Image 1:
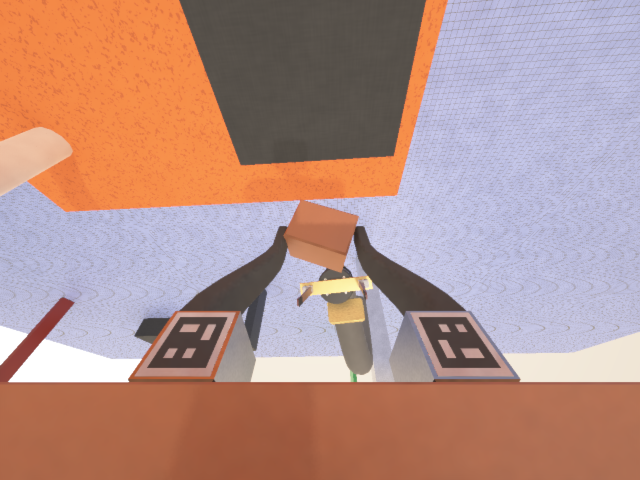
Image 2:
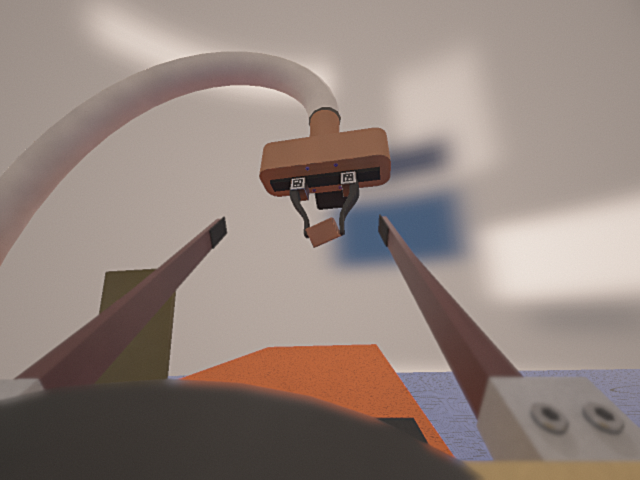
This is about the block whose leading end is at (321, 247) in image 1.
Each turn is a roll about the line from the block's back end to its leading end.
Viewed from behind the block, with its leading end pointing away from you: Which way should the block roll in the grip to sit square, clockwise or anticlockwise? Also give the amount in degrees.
Anticlockwise, 19°

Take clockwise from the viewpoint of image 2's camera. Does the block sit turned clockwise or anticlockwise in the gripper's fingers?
Anticlockwise

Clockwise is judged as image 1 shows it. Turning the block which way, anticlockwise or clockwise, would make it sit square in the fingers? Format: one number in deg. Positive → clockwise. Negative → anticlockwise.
-19

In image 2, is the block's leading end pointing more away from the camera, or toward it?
Toward
